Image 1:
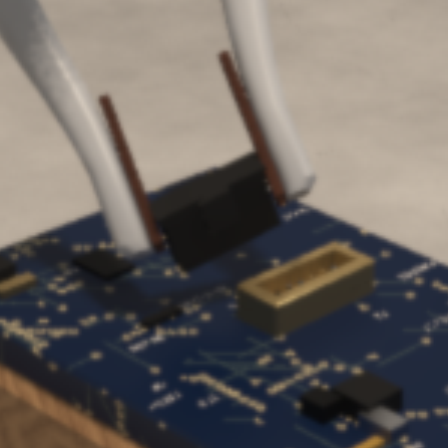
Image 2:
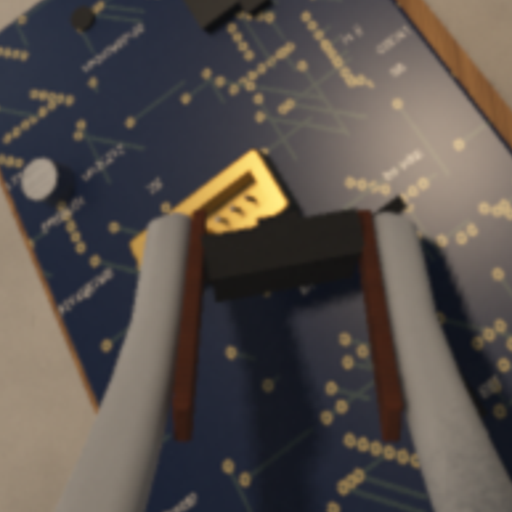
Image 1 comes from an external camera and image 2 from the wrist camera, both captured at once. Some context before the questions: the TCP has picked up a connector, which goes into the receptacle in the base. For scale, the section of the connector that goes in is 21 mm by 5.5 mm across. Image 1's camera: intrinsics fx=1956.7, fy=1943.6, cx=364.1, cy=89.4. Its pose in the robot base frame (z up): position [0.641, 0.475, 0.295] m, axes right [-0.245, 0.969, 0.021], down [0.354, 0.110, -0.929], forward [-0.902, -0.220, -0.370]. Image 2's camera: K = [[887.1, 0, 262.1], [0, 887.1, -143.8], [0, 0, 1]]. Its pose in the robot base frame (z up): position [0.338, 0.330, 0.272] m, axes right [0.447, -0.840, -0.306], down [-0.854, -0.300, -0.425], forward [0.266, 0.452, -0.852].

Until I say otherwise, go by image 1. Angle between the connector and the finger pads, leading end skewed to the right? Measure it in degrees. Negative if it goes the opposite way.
0

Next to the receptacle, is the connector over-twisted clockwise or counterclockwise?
clockwise

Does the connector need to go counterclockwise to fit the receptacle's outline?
Yes

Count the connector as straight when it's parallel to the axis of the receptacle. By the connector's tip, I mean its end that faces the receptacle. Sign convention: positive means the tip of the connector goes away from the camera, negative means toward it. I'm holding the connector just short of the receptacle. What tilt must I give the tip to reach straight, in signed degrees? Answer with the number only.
-16

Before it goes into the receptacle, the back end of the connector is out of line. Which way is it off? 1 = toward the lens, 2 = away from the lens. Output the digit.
1

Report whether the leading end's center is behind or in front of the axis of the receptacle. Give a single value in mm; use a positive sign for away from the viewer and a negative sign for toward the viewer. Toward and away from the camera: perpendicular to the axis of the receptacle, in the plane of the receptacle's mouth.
4.4

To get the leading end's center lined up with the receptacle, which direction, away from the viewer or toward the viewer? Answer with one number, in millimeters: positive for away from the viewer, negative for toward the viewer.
-4.4

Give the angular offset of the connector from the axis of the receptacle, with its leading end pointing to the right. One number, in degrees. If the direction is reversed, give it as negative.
15

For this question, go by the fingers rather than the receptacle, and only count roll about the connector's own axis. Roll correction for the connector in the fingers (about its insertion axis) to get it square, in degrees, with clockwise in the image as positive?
10°

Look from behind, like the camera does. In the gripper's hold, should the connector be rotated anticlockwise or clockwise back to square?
It should be rotated clockwise by 10 degrees.
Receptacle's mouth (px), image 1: (306, 271)
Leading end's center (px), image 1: (227, 242)
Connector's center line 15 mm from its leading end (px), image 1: (206, 185)
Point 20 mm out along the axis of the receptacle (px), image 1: (307, 176)
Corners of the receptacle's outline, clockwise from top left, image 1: (254, 284), (334, 248), (357, 259), (277, 295)
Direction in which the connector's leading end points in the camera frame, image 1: [0.22, 0.77, 0.60]
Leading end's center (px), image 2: (281, 271)
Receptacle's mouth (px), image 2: (206, 224)
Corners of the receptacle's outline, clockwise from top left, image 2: (146, 246), (249, 168), (268, 200), (162, 281)
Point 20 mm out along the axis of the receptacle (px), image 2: (157, 214)
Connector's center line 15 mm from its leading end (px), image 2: (282, 243)
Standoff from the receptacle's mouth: 3.9 mm
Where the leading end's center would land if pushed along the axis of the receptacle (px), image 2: (288, 272)
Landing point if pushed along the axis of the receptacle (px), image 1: (227, 261)

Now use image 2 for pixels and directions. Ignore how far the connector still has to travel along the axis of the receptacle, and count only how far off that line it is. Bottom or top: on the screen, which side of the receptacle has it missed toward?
bottom

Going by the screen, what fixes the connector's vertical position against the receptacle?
Bring it higher
